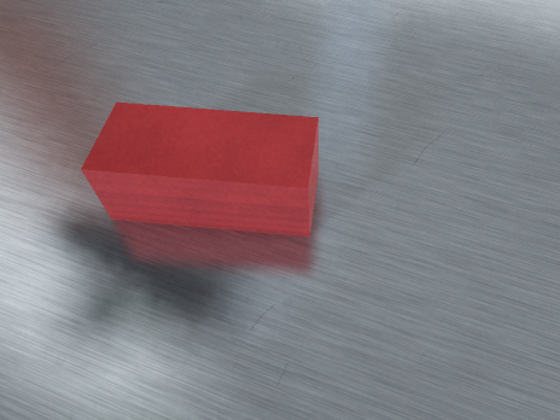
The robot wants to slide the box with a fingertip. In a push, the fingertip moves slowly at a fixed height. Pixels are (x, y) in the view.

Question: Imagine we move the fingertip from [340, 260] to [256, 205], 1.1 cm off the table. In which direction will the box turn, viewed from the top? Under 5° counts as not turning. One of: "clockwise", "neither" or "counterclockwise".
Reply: counterclockwise
